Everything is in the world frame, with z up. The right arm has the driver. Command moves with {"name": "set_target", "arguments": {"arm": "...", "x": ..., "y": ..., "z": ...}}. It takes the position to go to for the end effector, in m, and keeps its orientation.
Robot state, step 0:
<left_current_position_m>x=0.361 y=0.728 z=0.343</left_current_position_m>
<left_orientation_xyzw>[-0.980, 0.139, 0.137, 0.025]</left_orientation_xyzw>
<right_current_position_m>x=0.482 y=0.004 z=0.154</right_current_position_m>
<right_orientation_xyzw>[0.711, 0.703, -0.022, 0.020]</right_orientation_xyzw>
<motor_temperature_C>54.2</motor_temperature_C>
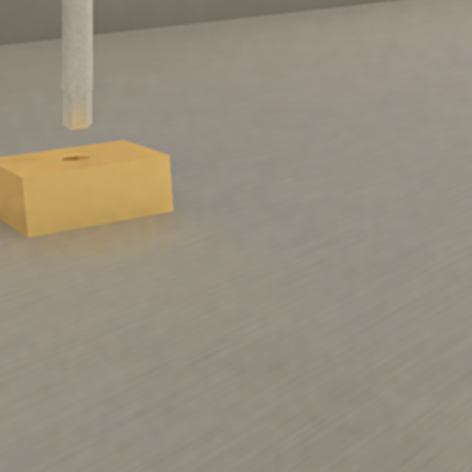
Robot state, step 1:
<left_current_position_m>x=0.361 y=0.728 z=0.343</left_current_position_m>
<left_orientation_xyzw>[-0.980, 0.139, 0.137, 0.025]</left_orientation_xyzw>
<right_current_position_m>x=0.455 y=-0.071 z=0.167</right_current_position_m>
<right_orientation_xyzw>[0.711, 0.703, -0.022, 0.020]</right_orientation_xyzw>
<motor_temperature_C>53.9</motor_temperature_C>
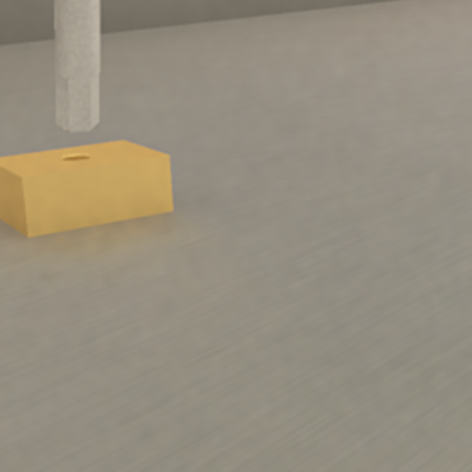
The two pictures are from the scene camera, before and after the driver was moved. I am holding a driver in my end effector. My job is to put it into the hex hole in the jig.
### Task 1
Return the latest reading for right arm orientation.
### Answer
[0.711, 0.703, -0.022, 0.020]

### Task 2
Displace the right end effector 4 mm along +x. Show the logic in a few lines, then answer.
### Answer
Now at x=0.455 y=-0.071 z=0.167
Move by x=0.004 y=0.000 z=0.000
x: 0.455 + 0.004 = 0.459
y: -0.071 + 0.000 = -0.071
z: 0.167 + 0.000 = 0.167
Answer: {"name": "set_target", "arguments": {"arm": "right", "x": 0.459, "y": -0.071, "z": 0.167}}
